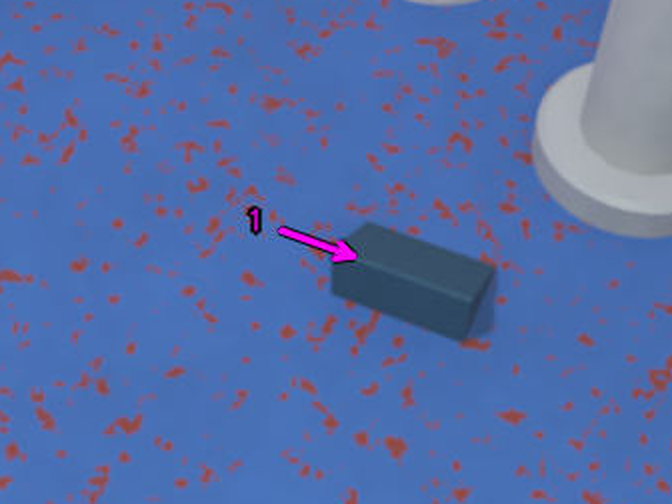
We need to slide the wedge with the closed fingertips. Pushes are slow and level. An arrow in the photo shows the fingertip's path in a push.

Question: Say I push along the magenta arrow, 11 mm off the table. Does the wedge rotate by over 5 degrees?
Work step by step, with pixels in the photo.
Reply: The push goes from (281, 230) to (352, 256).
In the photo, it goes mostly right.
The center of mass is at (410, 277).
The push's line passes through the center of mass.
Pushing right, through the center of mass, slides it with almost no turn.
Answer: No
